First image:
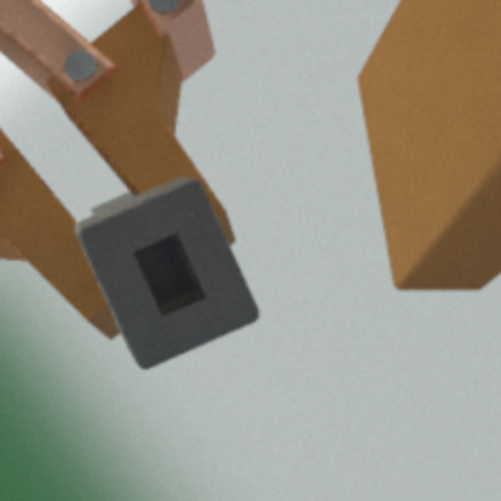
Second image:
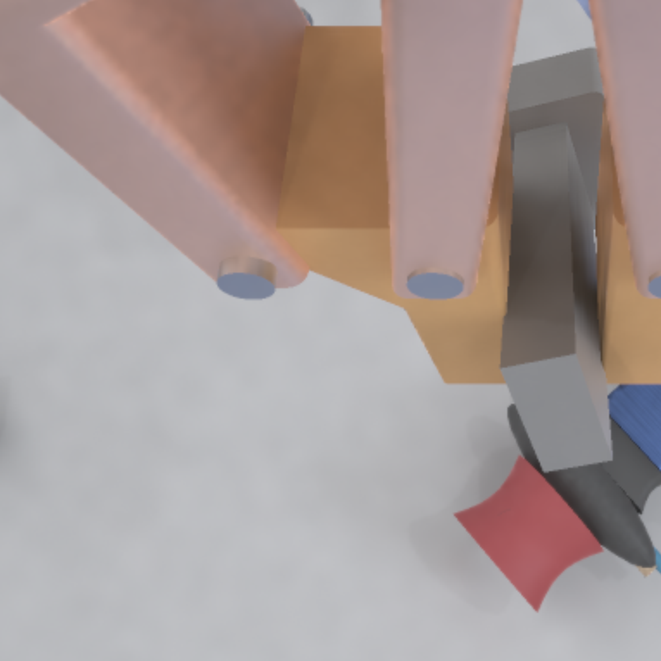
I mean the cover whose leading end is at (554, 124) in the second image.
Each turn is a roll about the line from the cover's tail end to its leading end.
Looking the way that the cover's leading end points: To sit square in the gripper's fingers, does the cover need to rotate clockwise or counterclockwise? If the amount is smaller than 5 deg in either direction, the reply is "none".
Clockwise
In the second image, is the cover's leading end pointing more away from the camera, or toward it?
Away
